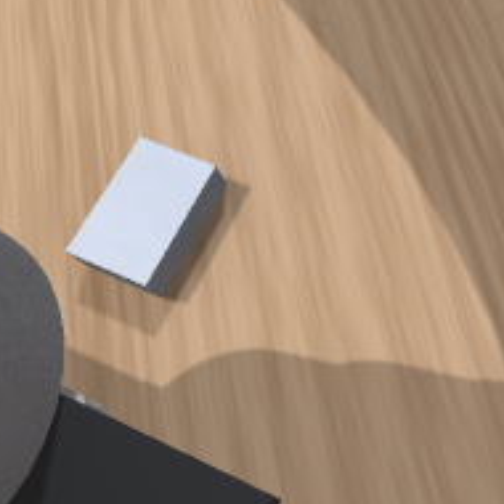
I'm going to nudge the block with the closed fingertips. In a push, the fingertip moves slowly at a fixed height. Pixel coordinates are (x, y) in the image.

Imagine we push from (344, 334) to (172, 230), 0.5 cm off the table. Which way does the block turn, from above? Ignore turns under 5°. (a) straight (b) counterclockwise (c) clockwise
a
